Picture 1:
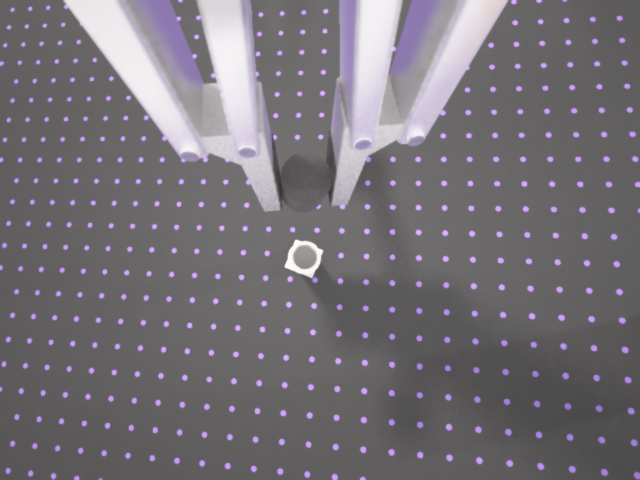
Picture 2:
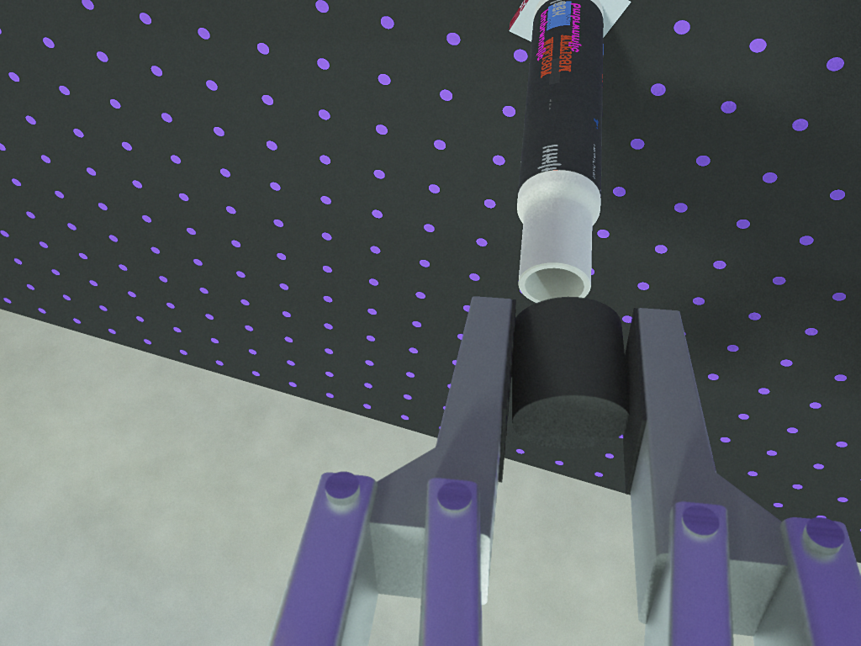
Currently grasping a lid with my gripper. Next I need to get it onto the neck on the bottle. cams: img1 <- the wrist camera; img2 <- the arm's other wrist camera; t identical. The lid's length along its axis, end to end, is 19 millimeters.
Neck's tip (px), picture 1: (304, 256)
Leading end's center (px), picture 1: (302, 190)
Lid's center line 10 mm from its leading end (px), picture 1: (304, 184)
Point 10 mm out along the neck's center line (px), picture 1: (305, 256)
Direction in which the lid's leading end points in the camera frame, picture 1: [-0.14, 0.08, 0.99]
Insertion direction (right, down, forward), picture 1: [-0.06, 0.07, 1.00]
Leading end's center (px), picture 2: (566, 327)
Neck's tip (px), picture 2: (554, 286)
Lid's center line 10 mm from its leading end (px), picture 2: (568, 375)
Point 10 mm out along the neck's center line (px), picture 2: (552, 322)
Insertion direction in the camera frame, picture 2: [0.13, -0.83, 0.55]
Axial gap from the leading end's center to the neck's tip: 30.5 mm
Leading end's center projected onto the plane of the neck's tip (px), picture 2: (571, 201)
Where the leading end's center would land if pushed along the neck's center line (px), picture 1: (302, 204)
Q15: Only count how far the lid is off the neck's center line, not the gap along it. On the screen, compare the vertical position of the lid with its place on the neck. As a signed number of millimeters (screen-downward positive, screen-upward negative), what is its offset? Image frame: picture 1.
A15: -28.7 mm
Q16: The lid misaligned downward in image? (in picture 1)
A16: No
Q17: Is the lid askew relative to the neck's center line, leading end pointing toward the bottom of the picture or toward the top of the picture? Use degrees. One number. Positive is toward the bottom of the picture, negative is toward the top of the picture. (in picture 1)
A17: 0
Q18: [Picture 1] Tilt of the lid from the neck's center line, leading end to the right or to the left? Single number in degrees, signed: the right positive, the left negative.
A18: -4
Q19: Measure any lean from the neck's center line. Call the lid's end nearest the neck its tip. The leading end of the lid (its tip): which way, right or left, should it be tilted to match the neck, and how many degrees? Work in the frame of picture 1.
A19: Right, 4°
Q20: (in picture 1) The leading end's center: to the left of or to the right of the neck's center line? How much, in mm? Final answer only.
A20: 1.4 mm left
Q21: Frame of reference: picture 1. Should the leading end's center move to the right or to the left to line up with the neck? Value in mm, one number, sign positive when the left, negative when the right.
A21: -1.4
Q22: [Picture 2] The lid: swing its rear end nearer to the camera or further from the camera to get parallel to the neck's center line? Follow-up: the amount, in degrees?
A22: 0°
